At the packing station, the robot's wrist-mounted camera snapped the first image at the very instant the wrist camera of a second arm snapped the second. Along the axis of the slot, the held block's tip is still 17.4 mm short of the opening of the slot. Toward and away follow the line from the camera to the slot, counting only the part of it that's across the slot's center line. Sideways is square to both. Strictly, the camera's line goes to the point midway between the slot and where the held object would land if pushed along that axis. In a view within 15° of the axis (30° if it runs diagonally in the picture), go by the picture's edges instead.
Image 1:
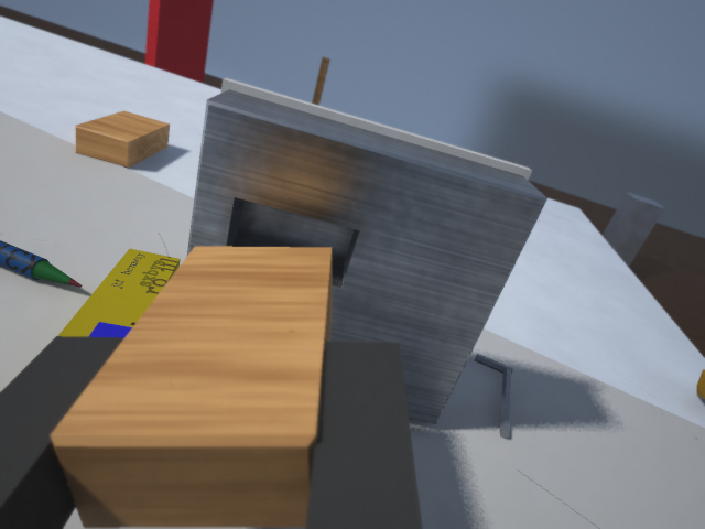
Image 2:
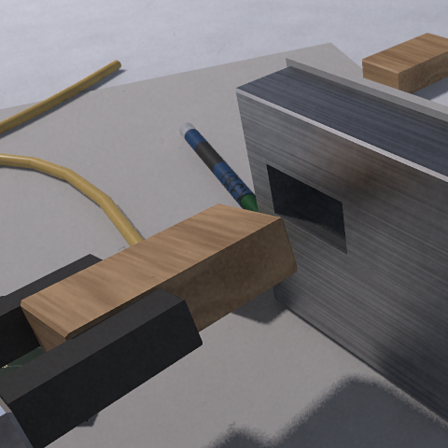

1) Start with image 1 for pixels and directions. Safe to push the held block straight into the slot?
Not yet. Turn the held block 15 degrees clockwise, as seen from its rear end. Shift the held block 3.5 mm right and 3.2 mm towards the camera. Then slide it straight in.
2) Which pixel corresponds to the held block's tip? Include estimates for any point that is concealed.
(266, 276)
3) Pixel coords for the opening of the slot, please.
(290, 244)
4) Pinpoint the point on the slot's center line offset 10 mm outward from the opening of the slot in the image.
(286, 259)
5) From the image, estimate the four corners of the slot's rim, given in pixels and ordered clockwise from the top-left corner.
(234, 197), (359, 230), (342, 288), (224, 258)
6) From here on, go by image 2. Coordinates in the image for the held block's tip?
(258, 234)
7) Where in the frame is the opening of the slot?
(305, 208)
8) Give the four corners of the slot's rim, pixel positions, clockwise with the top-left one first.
(266, 163), (342, 202), (347, 254), (274, 213)
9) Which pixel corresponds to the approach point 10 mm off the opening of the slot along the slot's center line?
(282, 221)
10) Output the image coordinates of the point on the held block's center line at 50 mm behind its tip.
(115, 313)
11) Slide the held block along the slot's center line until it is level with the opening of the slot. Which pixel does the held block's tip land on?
(299, 211)
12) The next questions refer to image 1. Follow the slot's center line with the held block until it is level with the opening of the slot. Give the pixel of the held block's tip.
(276, 249)
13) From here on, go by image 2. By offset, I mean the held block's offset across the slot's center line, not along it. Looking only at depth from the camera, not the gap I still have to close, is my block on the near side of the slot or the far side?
It's on the far side.
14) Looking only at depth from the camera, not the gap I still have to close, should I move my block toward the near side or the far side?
Toward the near side.
